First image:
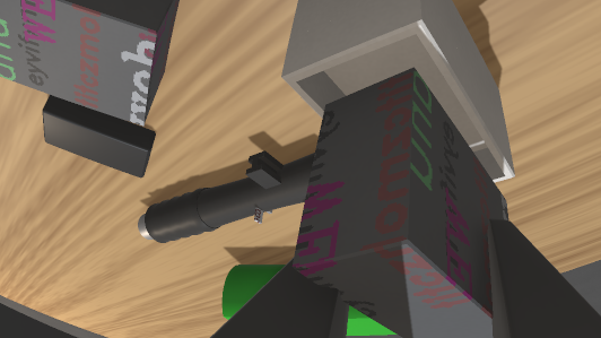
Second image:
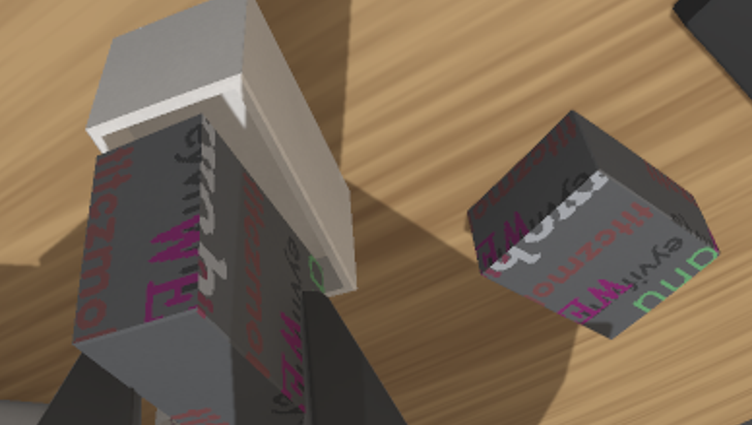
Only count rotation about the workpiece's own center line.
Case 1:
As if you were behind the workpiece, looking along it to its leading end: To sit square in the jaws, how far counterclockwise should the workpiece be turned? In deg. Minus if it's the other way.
-29
